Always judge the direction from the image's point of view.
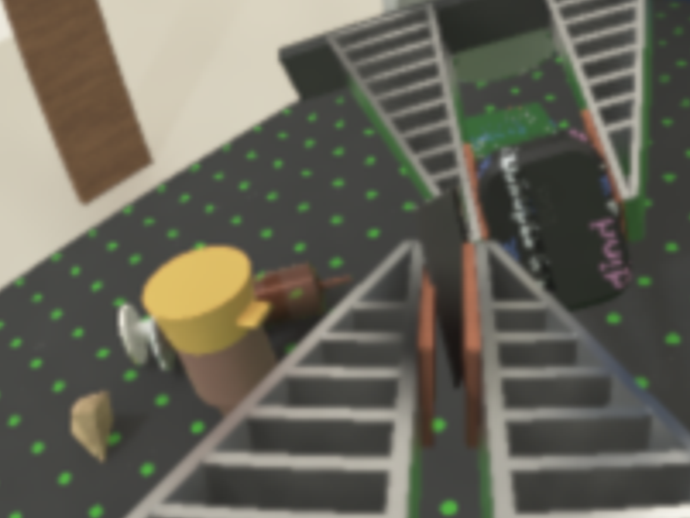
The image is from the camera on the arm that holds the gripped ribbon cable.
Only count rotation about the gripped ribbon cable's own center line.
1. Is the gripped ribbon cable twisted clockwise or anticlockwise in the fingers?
anticlockwise
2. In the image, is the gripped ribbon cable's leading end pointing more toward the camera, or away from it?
away
